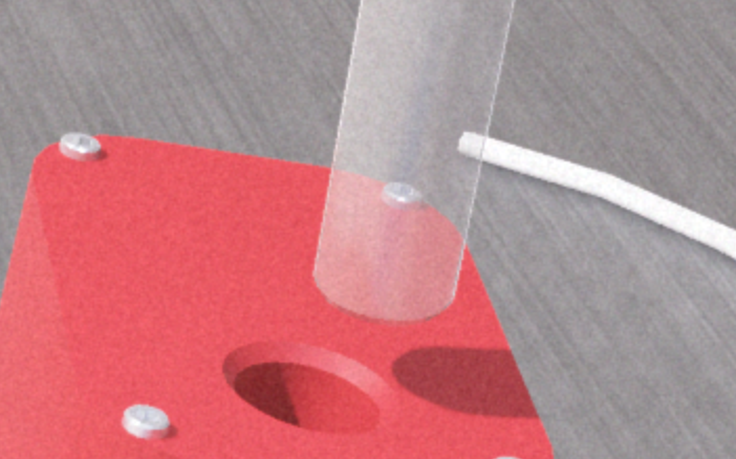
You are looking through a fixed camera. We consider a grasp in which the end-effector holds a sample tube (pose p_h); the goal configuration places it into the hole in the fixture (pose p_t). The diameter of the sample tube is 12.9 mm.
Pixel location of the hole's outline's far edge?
x=320, y=354
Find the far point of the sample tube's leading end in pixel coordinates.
x=390, y=260
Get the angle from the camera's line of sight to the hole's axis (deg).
63.2
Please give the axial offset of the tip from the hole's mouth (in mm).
9.1
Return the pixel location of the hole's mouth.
x=310, y=386
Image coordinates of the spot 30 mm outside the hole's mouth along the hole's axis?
x=398, y=89
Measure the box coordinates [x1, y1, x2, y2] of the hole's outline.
[237, 349, 384, 426]
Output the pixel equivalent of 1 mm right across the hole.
11.0
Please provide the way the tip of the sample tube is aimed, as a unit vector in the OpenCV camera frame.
[-0.09, 0.80, 0.60]
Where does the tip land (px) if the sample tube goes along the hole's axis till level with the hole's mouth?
x=356, y=378
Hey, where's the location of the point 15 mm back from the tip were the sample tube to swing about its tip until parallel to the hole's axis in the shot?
x=427, y=143
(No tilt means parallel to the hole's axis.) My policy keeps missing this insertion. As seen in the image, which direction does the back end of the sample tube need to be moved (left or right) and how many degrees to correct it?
Right, 5.3 degrees
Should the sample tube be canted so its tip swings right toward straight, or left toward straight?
Left
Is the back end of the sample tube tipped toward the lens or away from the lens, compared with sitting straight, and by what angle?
Toward the lens, 5.4°
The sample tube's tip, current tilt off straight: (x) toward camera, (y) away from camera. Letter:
y
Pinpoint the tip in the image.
x=382, y=291
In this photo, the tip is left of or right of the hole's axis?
right
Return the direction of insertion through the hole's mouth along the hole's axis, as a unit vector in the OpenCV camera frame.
[-0.20, 0.82, 0.53]
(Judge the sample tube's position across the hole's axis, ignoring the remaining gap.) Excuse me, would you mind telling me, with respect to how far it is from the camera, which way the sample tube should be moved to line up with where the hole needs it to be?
Nearer the camera
